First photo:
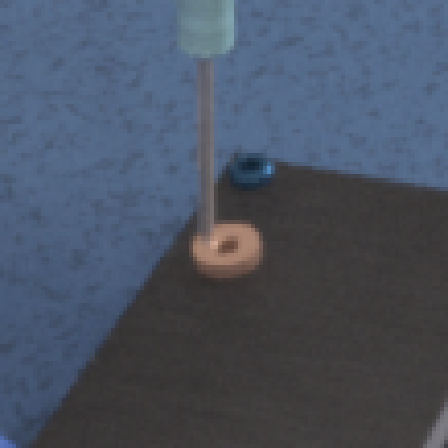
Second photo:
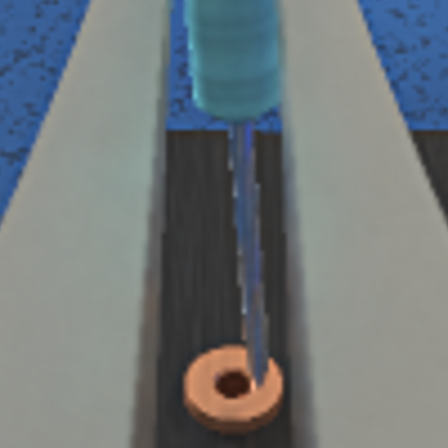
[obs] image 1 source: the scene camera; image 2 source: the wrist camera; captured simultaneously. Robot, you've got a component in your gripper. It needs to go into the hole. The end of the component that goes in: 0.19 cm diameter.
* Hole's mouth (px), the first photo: (226, 244)
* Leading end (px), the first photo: (206, 247)
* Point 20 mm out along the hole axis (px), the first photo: (203, 122)
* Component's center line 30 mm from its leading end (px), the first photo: (205, 56)
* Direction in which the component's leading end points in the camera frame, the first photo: [-0.11, 0.79, 0.60]
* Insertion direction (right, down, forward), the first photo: [0.03, 0.78, 0.63]
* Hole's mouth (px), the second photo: (233, 382)
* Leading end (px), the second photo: (259, 389)
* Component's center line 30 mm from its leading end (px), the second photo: (239, 117)
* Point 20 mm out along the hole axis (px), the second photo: (234, 232)
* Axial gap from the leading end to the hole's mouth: 1.1 mm
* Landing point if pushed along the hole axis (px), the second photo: (259, 397)
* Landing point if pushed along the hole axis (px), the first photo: (207, 253)

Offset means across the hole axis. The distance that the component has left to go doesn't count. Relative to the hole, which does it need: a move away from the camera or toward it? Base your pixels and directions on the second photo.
away

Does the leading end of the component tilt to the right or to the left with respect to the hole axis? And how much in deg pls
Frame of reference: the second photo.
Right, 3.8°

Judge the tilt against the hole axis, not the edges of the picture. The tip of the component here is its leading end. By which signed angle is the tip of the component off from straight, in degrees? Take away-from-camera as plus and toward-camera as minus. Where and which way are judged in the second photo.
-7.5°

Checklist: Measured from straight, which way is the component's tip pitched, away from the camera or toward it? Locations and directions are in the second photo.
The tip is pitched 7.5° toward the camera.
